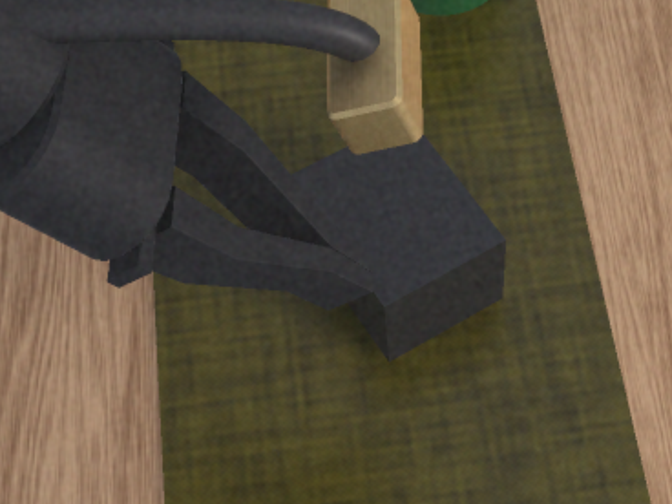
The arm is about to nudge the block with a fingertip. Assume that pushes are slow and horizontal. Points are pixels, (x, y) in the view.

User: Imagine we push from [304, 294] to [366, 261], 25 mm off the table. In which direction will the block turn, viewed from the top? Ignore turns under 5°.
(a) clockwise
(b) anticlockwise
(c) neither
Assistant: c
